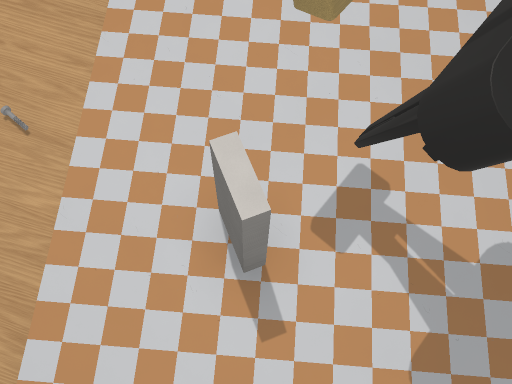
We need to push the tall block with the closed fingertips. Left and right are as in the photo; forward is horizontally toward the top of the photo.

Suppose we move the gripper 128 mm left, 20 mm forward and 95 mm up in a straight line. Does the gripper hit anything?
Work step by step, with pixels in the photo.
Path of the gripper's tip: (362, 137) to (150, 12)
Height above the table: 62 mm to 157 mm
Nothing is in the way.
Answer: No
